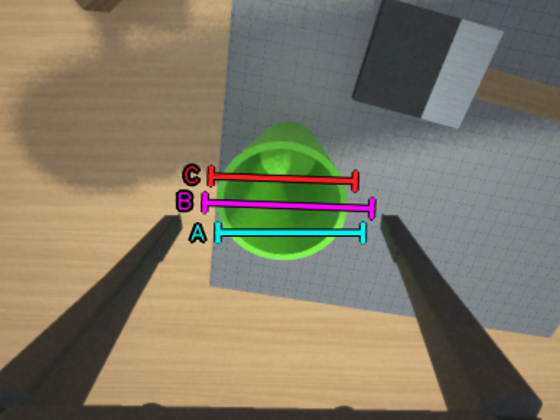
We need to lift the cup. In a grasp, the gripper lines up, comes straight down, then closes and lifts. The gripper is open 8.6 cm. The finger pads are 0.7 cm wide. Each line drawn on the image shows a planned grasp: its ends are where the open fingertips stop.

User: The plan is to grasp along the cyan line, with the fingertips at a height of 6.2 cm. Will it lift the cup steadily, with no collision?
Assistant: No
